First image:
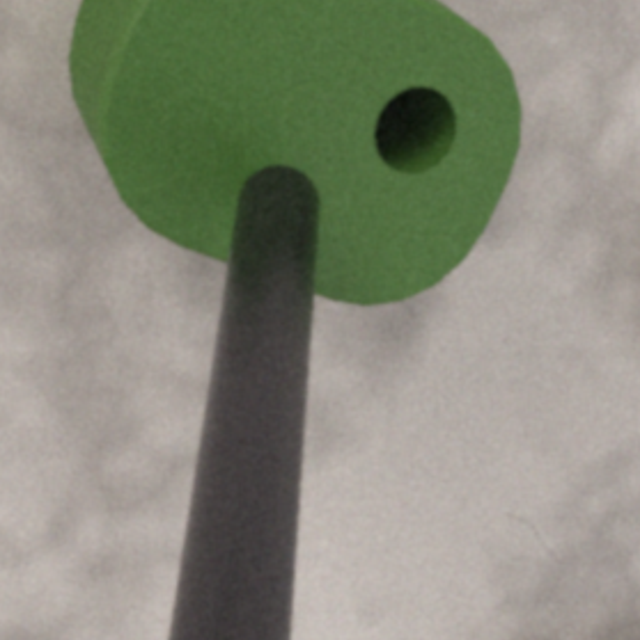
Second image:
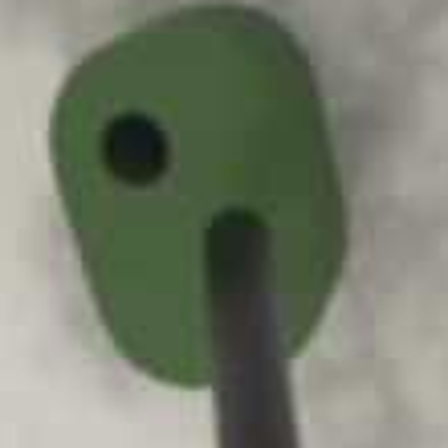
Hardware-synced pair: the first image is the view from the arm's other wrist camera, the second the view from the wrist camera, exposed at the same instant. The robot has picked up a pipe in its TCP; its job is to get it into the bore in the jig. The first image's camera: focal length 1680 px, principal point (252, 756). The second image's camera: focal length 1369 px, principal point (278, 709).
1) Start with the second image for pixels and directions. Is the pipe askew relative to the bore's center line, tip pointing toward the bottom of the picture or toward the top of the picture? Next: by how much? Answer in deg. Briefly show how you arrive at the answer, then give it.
Tip at (236, 241)
30 mm back along its center line: (251, 376)
If it were straight, that would be at (174, 326)
The difference has a component of 50.2 px toward the bottom of the picture
At about 10.39 px/mm, that's 50.2 / 10.39 = 4.8 mm
Its tail end leans asin(4.8 / 30) = 9° that way, so its tip points toward the top of the picture
Final answer: Up, 9°

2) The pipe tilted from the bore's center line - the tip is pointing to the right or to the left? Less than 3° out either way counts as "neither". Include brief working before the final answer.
Tip at (236, 241)
30 mm back along its center line: (251, 376)
If it were straight, that would be at (174, 326)
The difference has a component of 73.0 px to the right
At about 10.41 px/mm, that's 73.0 / 10.41 = 7.0 mm
Its tail end leans asin(7.0 / 30) = 13° that way, so its tip points to the left
Final answer: Left

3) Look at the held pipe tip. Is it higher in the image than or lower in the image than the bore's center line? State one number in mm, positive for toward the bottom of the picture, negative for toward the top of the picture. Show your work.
Tip at (236, 241), bore at (134, 151)
Gap along the axis ≈ 4.3 mm
Pushed straight in, it lands at (244, 231)
Its miss has a component of 76.2 px toward the bottom of the picture
Scale that way ≈ 9.25 px/mm
Offset = 76.2 / 9.25 = 8.2 mm
Final answer: 8.2
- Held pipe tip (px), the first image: (278, 205)
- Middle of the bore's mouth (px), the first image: (415, 130)
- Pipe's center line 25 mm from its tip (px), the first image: (264, 334)
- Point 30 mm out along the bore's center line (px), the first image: (525, 239)
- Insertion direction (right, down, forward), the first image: [-0.21, -0.58, 0.79]
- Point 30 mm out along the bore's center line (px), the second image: (52, 217)
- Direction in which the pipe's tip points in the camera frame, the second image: [-0.07, -0.68, 0.73]
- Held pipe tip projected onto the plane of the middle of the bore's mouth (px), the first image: (268, 191)
